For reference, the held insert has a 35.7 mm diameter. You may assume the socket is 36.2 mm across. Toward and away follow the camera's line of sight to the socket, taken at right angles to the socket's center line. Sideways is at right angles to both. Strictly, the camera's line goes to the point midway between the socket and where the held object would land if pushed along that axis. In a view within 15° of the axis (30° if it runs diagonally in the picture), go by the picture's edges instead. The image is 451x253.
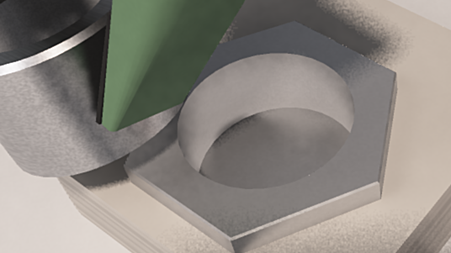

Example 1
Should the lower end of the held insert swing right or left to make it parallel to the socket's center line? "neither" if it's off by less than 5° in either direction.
Left
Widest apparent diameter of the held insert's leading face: 195 px
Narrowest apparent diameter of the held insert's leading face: 90 px
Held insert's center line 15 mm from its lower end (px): [64, 50]
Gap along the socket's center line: 6.4 mm
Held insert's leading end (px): [103, 111]
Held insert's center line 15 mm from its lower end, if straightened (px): [77, 58]
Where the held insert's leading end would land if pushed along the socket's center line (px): [113, 131]
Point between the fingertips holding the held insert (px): [68, 50]
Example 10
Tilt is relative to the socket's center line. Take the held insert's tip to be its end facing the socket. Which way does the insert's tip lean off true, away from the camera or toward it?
Toward
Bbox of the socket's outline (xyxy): [177, 53, 354, 188]
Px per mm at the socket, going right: 4.9
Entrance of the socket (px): [266, 115]
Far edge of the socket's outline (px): [240, 59]
